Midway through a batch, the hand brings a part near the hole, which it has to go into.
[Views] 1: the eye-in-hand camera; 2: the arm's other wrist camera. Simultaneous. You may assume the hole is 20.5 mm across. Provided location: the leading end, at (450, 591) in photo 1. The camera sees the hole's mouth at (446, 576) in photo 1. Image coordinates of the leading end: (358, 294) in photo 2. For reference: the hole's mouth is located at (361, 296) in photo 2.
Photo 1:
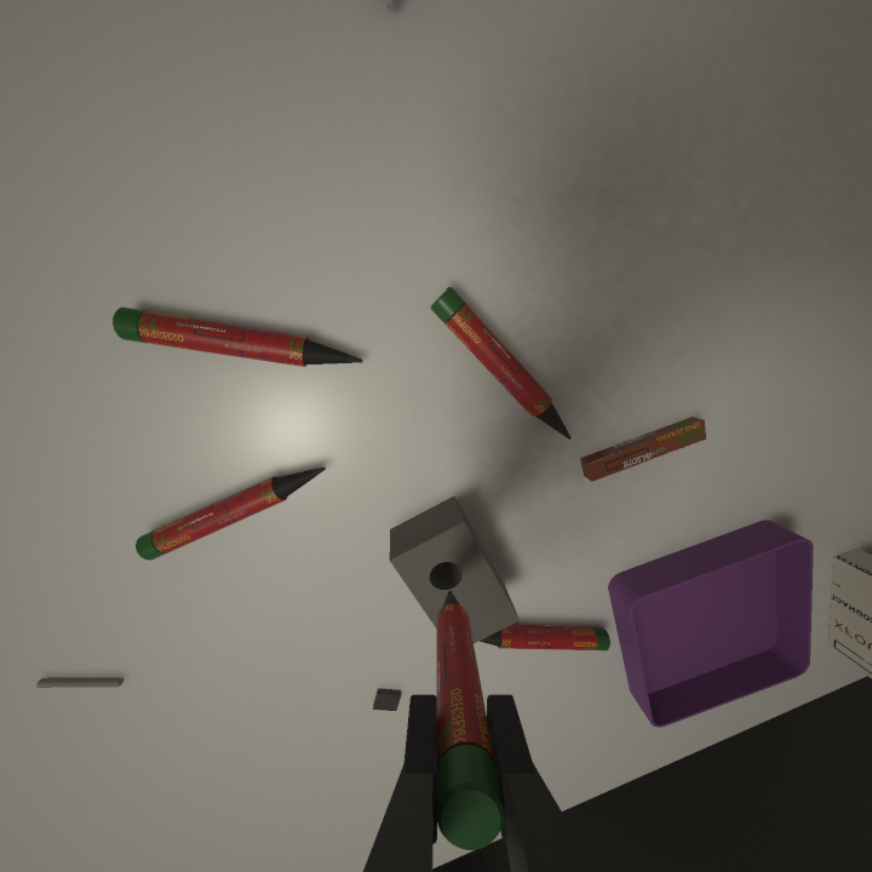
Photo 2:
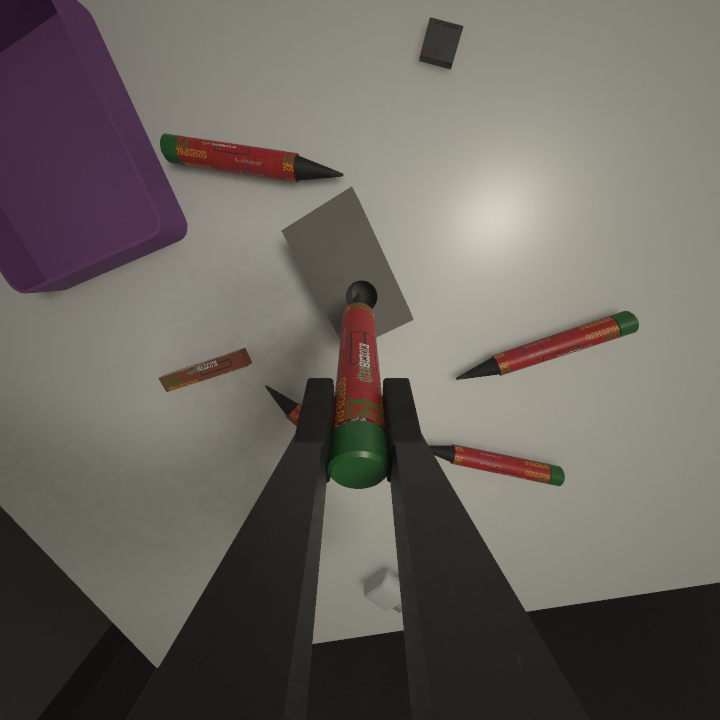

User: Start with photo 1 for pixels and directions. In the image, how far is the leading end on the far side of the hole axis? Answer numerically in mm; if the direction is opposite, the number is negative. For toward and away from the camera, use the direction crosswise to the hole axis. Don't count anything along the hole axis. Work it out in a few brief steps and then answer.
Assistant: Leading end at (450, 591), hole at (446, 576)
Gap along the axis ≈ 10.3 mm
Pushed straight in, it lands at (447, 579)
Its miss has a component of 4.0 px further from the camera
Scale that way ≈ 1.35 px/mm
Offset = 4.0 / 1.35 = 3.0 mm
Final answer: 3.0
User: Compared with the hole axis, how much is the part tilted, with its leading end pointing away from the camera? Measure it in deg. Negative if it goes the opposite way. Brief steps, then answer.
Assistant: If it were straight, the part would be seen about 42° from end-on
It's seen about 24° from end-on
Its tail end leans 42 - 24 = 18° nearer to the camera, so its leading end points further from the camera
Final answer: 18
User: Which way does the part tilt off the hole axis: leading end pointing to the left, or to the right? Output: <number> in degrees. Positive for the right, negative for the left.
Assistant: 3
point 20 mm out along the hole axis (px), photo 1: (451, 600)
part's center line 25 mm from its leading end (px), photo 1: (452, 613)
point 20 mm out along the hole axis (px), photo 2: (357, 300)
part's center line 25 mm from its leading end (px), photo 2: (358, 312)
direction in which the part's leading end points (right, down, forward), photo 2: [-0.01, -0.58, 0.82]
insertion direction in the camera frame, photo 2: [0.11, -0.32, 0.94]
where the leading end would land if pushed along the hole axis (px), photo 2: (360, 292)
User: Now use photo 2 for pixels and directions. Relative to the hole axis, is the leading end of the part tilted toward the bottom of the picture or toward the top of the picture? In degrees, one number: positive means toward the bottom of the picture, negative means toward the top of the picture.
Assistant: -17
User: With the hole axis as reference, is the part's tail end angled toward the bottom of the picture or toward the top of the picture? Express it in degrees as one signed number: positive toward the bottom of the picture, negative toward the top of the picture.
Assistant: 17
